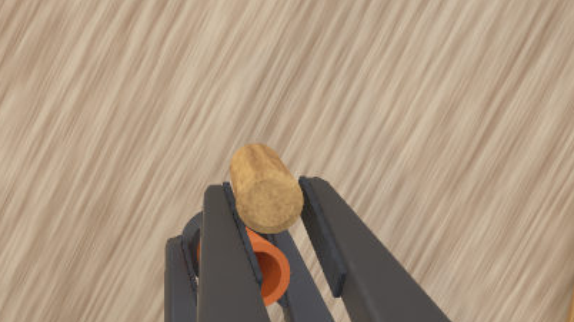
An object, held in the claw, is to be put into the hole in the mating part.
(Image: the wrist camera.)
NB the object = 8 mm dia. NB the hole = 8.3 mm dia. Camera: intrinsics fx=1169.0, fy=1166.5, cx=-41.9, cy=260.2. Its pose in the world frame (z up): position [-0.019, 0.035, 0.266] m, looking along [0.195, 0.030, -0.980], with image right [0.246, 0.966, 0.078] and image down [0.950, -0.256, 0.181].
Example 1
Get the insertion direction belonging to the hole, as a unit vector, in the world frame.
[-0.01, 0.06, -1.00]
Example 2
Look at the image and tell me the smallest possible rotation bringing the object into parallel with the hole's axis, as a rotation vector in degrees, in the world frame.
[-12, 5, 0]
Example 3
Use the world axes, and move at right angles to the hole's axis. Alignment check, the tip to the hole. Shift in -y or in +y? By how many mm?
-y, 2.6 mm
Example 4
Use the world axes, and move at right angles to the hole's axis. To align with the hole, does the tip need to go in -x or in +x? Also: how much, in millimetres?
+x, 18.3 mm
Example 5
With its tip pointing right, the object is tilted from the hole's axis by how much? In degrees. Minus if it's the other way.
13
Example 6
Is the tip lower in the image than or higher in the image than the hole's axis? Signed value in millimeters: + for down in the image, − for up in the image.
-18.4
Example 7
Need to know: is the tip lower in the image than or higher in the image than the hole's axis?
Higher
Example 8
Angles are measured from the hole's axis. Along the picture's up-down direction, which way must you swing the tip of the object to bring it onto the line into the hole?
Upward
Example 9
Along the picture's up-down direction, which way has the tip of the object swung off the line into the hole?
Downward
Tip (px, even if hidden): [255, 167]
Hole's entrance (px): [256, 275]
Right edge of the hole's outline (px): [281, 275]
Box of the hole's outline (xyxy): [231, 251, 281, 299]
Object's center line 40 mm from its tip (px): [267, 196]
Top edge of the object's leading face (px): [255, 149]
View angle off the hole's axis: 20°
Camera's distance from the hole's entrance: 20.0 cm
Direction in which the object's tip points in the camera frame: [0.21, -0.17, 0.96]
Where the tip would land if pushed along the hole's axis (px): [250, 165]
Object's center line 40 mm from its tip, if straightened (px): [340, 208]
